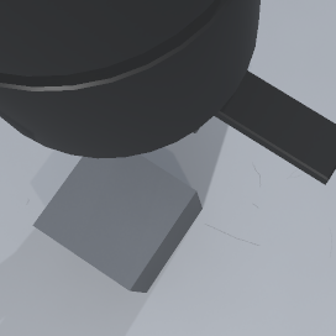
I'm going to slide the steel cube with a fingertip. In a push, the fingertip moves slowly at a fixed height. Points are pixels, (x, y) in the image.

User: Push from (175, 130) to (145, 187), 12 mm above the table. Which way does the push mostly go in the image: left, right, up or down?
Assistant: down

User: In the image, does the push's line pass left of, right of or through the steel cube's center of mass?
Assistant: Through it

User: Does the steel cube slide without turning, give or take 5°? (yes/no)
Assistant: yes
